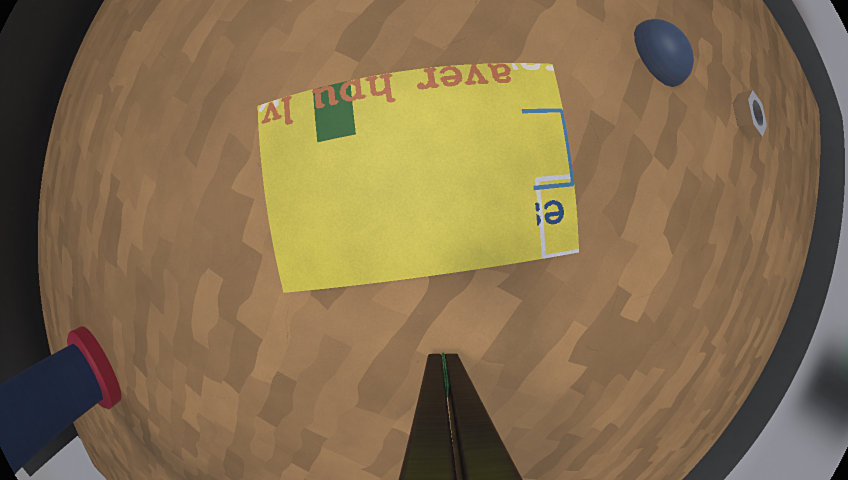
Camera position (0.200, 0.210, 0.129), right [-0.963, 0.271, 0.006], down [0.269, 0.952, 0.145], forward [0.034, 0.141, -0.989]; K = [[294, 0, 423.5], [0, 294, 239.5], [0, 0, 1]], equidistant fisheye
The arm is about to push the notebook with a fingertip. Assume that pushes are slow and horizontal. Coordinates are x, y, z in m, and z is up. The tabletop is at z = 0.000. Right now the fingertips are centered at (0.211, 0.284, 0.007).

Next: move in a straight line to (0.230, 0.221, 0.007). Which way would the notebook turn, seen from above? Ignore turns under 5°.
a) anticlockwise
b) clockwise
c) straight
b

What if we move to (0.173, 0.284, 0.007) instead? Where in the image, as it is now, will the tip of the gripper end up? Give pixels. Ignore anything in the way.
(519, 335)
